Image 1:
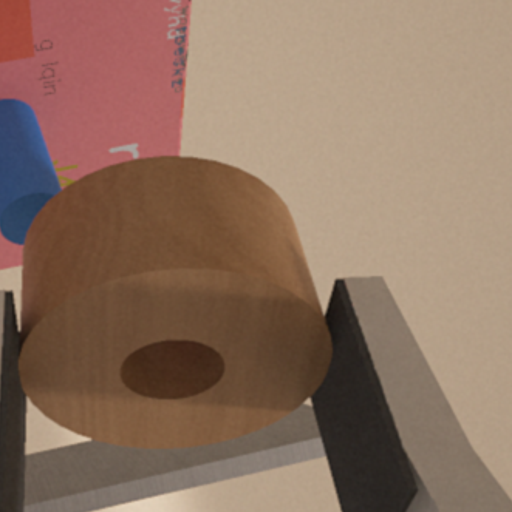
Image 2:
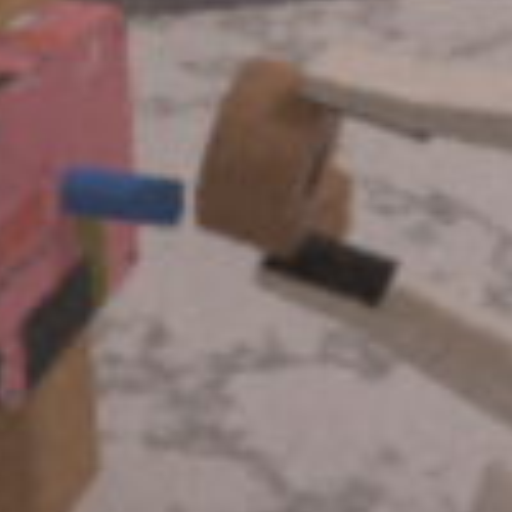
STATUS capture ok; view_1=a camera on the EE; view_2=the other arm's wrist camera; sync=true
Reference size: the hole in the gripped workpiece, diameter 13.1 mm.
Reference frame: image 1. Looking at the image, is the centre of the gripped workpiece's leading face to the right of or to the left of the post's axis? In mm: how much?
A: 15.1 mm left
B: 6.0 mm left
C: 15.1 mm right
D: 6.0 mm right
C
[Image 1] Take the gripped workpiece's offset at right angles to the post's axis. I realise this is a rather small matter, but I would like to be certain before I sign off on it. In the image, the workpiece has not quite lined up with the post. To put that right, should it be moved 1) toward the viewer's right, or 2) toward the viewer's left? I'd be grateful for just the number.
2
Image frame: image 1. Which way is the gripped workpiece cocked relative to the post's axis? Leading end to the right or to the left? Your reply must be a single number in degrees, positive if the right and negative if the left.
12
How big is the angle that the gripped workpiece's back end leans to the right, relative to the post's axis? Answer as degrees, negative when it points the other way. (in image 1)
-12
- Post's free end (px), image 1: (34, 220)
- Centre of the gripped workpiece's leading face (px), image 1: (157, 257)
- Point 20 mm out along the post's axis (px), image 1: (64, 321)
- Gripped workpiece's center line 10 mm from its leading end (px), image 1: (164, 312)
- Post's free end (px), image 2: (176, 204)
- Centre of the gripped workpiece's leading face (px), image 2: (228, 142)
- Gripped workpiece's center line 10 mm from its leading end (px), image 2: (273, 158)
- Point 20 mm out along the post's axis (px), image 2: (265, 215)
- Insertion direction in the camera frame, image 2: [-0.98, -0.14, 0.12]
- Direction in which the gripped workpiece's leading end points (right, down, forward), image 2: [-0.94, -0.33, 0.02]
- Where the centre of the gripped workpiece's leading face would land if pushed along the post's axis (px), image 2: (174, 135)
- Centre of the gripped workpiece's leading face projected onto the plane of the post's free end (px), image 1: (133, 203)
